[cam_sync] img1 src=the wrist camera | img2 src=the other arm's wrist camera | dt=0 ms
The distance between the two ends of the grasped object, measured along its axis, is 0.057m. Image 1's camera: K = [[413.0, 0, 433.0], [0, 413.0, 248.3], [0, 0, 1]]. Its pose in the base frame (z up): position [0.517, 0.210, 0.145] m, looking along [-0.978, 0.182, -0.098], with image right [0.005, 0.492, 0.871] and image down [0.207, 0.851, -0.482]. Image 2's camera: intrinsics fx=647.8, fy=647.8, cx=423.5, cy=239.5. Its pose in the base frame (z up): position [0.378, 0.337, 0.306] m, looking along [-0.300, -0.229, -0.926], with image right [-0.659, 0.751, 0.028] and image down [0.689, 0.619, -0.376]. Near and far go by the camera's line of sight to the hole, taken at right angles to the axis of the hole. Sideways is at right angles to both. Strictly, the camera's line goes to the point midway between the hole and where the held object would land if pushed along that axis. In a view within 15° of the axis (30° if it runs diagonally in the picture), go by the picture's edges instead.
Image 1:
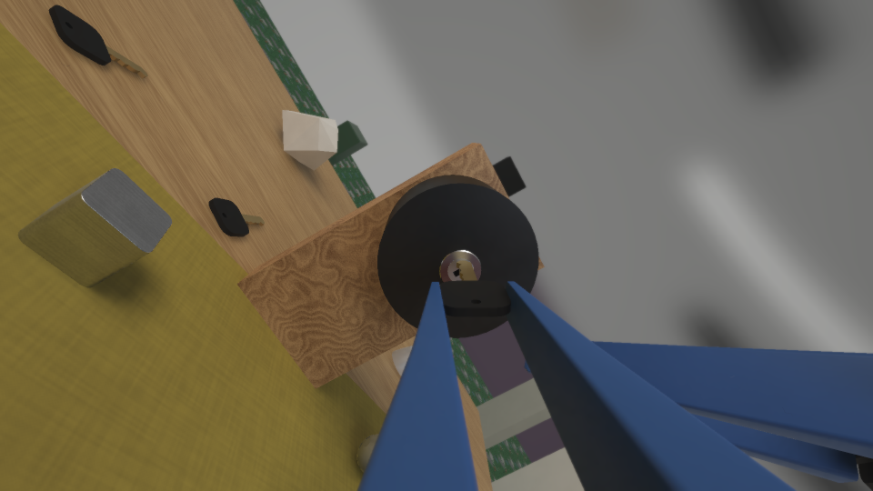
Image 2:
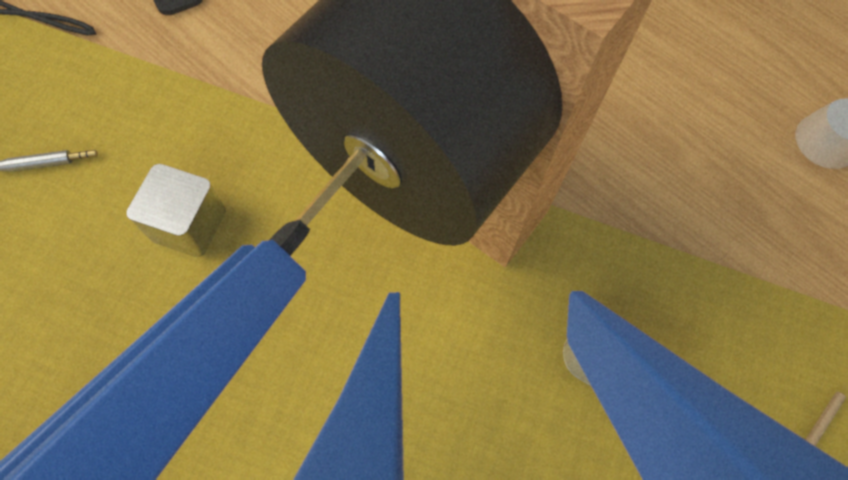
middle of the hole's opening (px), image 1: (460, 271)
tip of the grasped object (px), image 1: (462, 262)
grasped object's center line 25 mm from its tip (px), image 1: (468, 281)
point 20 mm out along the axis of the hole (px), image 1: (465, 284)
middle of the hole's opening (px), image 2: (371, 163)
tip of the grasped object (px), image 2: (361, 153)
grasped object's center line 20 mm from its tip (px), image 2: (319, 201)
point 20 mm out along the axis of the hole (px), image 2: (328, 210)
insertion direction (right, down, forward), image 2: [0.61, -0.73, 0.32]
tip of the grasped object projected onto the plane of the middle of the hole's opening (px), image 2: (361, 152)
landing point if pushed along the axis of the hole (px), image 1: (462, 262)
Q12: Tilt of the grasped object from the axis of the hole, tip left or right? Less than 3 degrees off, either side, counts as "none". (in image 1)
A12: none
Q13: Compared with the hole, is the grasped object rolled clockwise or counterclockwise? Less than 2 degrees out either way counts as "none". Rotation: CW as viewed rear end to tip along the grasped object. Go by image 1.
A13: clockwise
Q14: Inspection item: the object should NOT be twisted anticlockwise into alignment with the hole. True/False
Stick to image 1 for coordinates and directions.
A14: False
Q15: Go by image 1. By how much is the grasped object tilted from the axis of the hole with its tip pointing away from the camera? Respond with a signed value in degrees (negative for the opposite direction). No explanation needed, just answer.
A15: -1
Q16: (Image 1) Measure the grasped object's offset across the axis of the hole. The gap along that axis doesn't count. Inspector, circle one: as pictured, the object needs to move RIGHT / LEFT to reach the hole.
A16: Left
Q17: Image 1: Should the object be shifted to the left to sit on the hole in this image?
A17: Yes
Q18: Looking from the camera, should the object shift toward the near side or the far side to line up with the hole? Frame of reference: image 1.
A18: Far side
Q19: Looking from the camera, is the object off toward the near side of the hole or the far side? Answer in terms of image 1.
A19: Near side
